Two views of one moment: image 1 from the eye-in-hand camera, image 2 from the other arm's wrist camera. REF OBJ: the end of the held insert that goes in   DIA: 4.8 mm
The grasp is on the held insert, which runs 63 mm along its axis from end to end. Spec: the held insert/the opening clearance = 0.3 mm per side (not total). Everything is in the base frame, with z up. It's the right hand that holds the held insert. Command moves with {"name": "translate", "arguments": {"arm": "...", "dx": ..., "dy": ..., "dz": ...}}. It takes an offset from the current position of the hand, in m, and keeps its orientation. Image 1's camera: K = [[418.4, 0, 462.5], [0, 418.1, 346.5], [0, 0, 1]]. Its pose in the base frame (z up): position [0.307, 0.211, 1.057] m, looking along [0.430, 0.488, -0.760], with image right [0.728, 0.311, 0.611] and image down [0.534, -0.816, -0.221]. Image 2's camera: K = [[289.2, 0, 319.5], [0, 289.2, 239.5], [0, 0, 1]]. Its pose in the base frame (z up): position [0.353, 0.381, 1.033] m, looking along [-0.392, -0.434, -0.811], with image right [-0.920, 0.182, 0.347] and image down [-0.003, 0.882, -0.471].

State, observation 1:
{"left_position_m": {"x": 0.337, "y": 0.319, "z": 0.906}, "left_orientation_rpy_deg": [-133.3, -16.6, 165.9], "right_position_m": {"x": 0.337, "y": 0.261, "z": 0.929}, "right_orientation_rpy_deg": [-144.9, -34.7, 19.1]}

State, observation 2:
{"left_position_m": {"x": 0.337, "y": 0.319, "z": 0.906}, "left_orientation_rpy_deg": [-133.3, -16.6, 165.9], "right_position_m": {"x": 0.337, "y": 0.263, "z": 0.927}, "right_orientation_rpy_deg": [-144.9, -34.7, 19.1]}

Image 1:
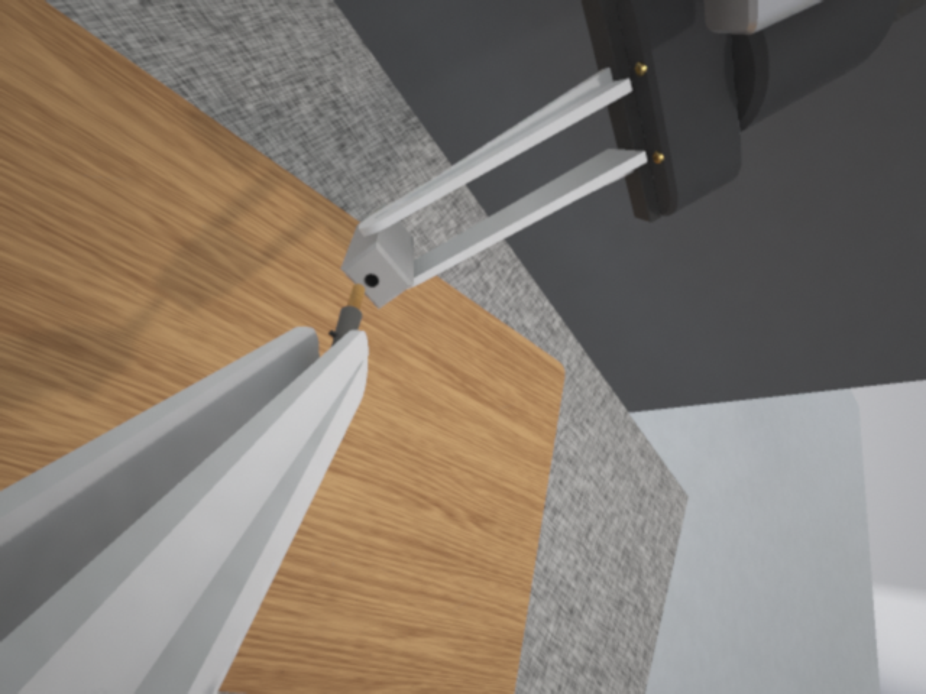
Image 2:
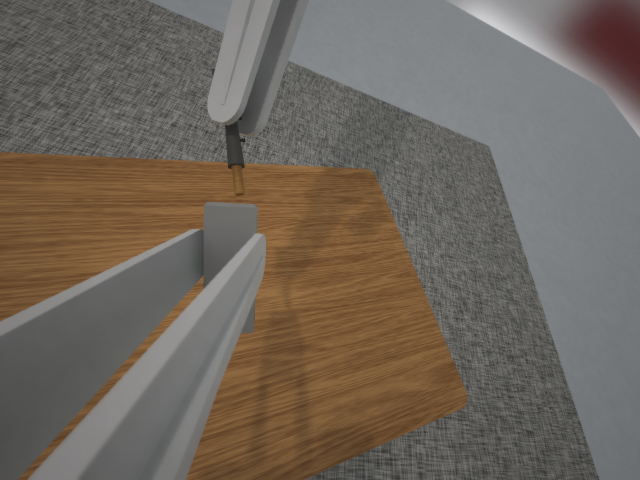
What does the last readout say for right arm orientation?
[-144.9, -34.7, 19.1]
